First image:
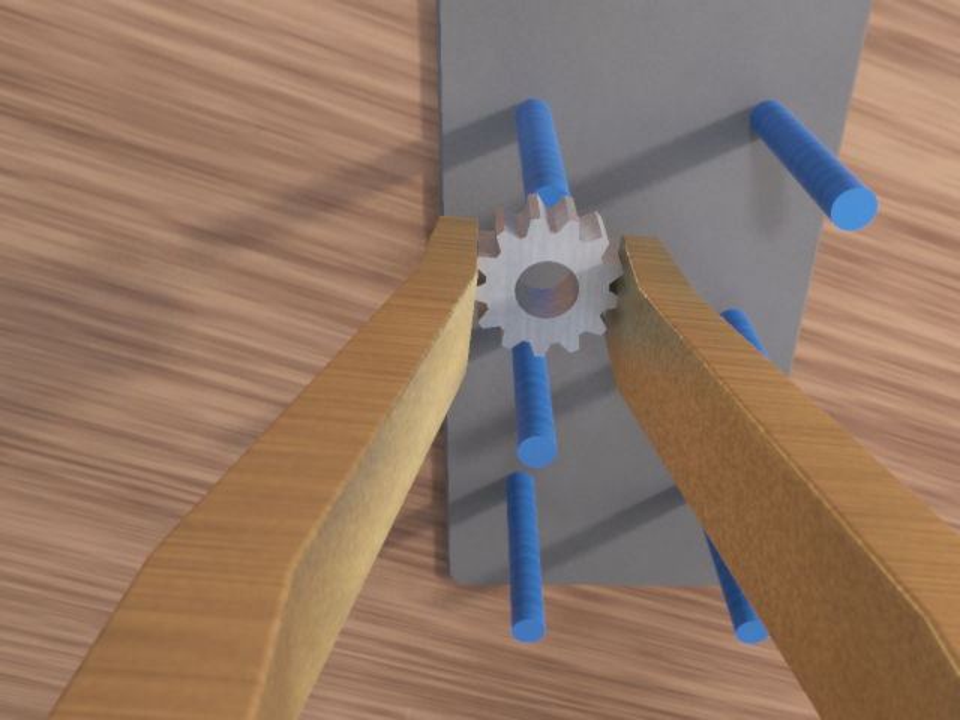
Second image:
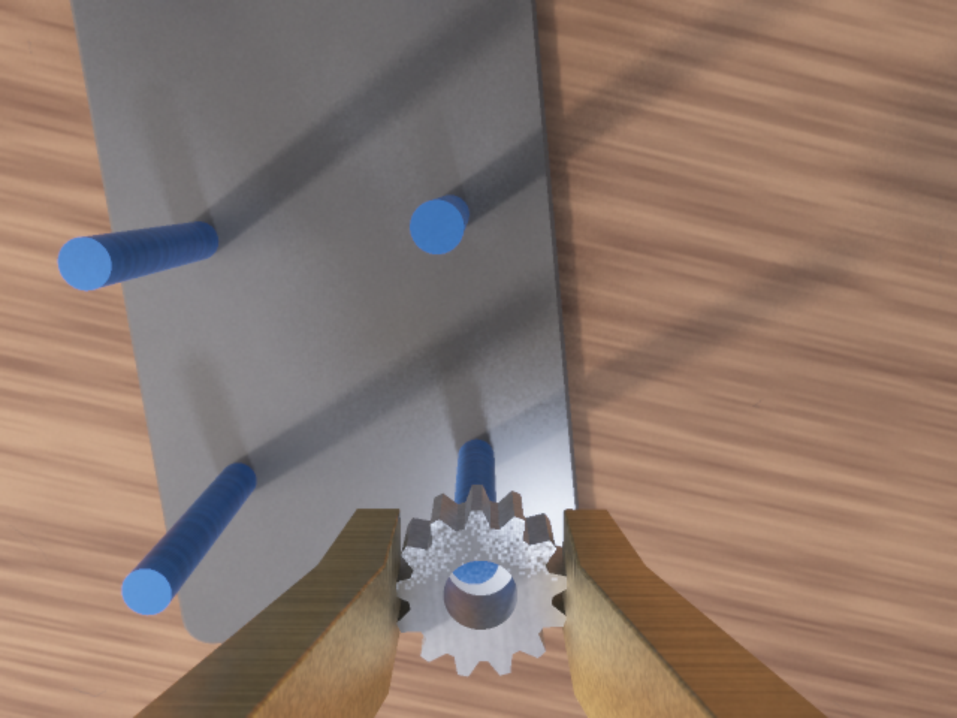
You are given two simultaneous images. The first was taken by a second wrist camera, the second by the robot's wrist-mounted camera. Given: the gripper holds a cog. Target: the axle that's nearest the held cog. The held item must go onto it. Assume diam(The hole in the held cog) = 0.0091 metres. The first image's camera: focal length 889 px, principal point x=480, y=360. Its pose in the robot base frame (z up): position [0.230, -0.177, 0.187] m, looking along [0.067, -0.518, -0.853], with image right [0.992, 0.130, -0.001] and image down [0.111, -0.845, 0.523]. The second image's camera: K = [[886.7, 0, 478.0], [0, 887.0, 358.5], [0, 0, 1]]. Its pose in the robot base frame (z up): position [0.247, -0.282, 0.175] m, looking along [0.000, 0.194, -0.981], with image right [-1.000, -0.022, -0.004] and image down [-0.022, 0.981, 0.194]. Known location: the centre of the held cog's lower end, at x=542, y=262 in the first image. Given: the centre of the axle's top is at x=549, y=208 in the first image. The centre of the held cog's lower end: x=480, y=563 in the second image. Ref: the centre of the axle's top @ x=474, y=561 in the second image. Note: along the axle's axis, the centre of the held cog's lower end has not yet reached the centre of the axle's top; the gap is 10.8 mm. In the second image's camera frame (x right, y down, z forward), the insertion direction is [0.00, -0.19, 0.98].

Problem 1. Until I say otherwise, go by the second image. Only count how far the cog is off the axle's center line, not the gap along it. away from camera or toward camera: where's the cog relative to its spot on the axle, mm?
toward camera, 4.5 mm
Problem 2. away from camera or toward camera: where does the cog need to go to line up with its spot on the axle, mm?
away from camera, 4.5 mm
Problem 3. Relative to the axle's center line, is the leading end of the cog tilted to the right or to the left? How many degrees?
0.0°
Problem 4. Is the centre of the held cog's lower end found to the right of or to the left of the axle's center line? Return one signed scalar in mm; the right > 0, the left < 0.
0.9
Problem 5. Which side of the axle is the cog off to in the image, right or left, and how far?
Right, 0.9 mm
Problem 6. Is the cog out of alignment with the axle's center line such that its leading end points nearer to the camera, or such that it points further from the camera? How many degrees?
0.0°
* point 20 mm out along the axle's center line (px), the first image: x=558, y=262
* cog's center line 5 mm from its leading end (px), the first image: x=545, y=276
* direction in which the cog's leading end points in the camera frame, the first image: [0.00, -0.52, 0.85]
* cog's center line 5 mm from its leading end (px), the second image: x=480, y=579
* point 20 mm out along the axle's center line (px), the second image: x=472, y=628
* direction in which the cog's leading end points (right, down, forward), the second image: [0.00, -0.19, 0.98]
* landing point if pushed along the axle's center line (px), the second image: x=480, y=532
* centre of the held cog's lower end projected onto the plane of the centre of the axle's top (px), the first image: x=539, y=233
